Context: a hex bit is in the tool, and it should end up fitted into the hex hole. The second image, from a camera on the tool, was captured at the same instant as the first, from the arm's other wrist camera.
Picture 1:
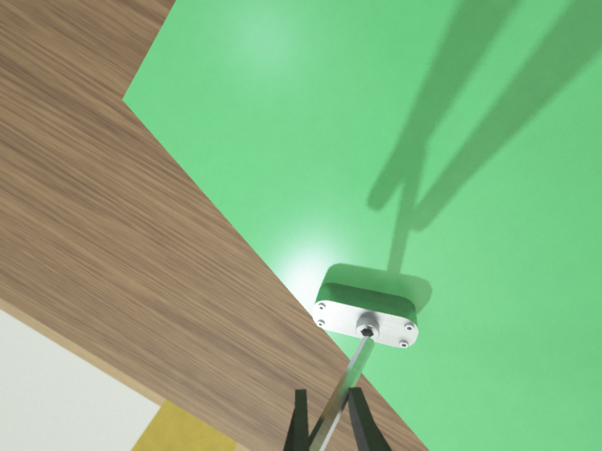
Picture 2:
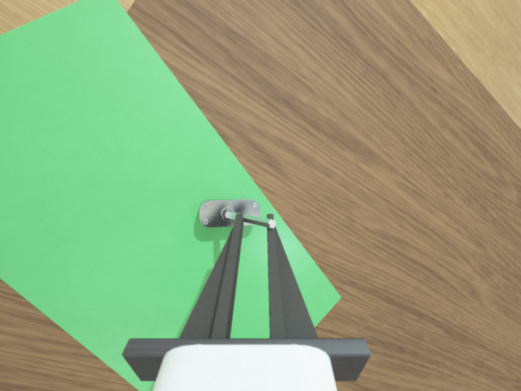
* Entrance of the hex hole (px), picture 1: [367, 332]
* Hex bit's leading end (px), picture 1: [369, 340]
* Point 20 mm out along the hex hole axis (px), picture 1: [364, 368]
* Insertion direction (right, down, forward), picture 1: [0.28, -0.48, 0.83]
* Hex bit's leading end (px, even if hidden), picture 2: [227, 214]
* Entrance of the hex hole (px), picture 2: [228, 214]
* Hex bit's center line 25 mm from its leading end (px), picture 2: [242, 217]
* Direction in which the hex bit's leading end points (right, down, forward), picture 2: [-0.61, -0.01, 0.80]
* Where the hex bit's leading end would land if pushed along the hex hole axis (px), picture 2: [227, 214]
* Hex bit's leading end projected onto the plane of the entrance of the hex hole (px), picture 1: [369, 333]
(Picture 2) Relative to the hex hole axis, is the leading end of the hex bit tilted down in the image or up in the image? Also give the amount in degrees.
Down, 0.4 degrees
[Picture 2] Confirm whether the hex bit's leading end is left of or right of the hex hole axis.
Left
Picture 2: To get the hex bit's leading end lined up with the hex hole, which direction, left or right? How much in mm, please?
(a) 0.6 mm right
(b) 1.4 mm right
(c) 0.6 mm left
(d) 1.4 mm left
b
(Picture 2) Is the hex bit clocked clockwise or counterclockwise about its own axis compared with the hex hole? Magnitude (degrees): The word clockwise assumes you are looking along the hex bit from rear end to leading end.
Can't tell exactly from this view: somewhere between 27.0 degrees clockwise and 2.0 degrees counterclockwise. A closer look or another angle would help.
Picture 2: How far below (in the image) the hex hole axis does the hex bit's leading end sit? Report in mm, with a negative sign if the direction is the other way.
-0.2
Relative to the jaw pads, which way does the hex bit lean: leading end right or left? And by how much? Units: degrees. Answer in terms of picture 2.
Left, 37.3 degrees
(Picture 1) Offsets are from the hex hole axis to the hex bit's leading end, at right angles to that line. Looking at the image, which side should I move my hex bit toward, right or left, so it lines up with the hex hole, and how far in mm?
Left, 1.4 mm
